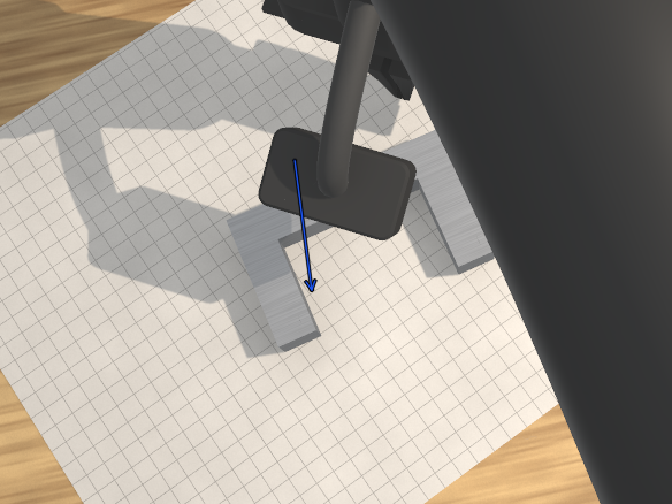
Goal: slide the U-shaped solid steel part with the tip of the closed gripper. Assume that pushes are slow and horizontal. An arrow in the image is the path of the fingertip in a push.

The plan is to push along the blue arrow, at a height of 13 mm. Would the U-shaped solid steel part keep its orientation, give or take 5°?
No

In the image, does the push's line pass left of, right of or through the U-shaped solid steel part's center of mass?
Left of it

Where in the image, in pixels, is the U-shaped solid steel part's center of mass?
(355, 224)

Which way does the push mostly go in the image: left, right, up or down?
down
